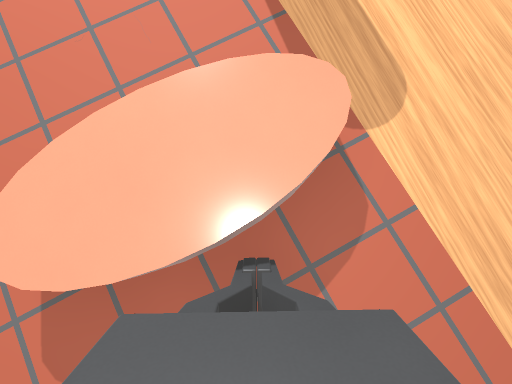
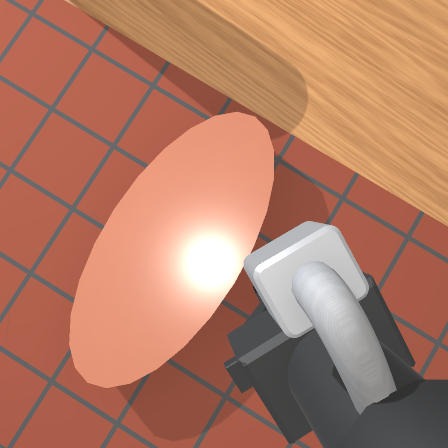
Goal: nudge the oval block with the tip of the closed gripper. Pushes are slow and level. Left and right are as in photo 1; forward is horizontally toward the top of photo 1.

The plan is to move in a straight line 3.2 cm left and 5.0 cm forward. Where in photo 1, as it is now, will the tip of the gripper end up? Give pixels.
[201, 189]

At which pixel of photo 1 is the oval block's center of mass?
[184, 171]

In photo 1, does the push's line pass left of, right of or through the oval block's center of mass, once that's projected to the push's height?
Through it

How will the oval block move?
It slides along with almost no turn.

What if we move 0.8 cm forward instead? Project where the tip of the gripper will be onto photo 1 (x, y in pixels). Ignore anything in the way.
[256, 264]

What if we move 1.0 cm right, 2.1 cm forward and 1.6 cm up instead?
[277, 239]

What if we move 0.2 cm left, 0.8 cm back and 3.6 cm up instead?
[251, 314]

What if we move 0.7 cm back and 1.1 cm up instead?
[256, 297]

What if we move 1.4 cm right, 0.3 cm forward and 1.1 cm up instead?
[284, 278]

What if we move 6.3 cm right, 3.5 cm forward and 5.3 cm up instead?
[429, 200]
